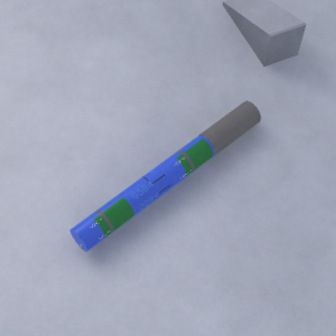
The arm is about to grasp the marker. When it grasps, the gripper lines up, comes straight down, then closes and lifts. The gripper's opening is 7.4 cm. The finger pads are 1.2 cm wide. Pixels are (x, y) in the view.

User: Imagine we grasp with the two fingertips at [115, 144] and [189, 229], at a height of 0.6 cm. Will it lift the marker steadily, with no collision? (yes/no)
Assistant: yes
